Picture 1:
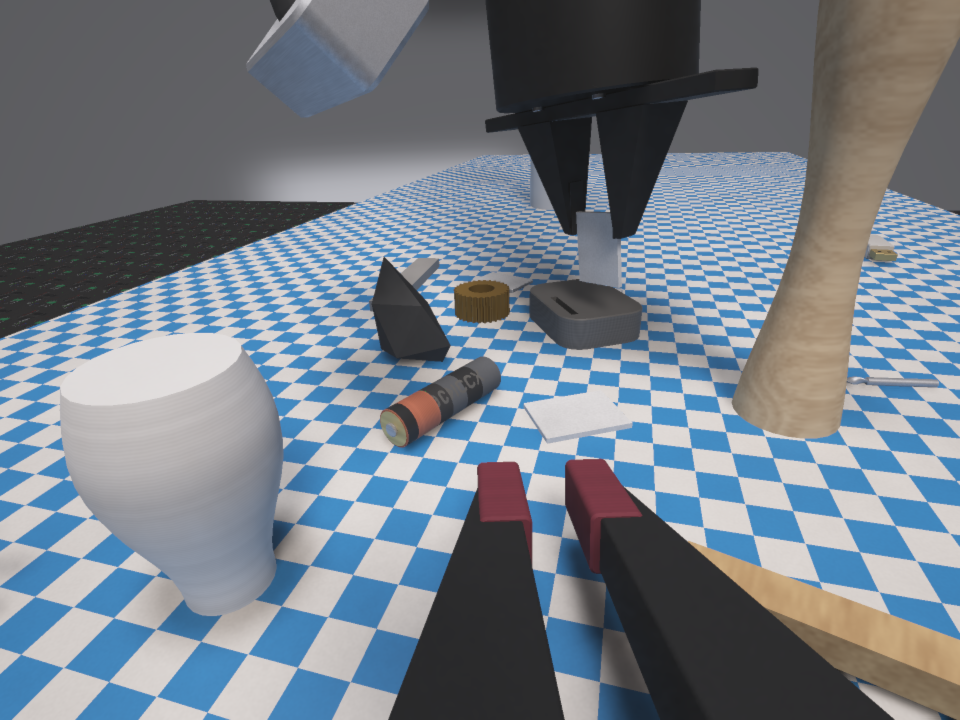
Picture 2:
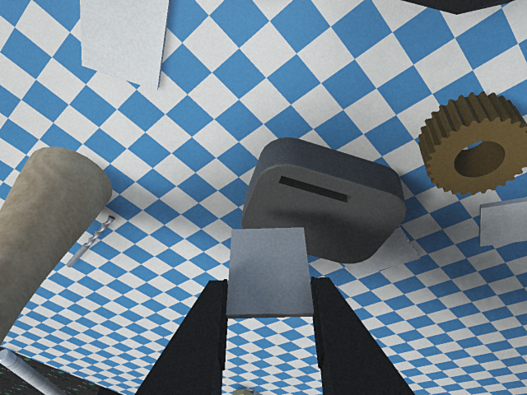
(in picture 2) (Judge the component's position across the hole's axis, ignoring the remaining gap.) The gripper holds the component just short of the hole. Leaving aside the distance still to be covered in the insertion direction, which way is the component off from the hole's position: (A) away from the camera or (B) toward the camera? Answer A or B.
A

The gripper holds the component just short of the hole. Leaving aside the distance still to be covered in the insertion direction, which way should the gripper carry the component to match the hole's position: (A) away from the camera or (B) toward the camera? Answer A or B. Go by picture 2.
B

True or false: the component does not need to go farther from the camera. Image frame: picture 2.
True

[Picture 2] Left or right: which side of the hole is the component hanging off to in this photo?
left

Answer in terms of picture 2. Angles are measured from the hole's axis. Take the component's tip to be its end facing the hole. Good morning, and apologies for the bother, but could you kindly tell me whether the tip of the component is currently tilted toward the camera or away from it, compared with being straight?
Away

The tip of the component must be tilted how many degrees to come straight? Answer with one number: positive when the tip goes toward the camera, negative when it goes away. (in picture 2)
+2°

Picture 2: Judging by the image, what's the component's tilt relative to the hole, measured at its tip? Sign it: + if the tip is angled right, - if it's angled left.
-7°

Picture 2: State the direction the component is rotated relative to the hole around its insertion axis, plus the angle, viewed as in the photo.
counterclockwise, 18°

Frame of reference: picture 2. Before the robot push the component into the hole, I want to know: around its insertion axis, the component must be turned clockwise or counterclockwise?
Clockwise

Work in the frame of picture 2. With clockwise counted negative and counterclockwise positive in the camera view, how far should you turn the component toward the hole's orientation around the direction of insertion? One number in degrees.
-18°
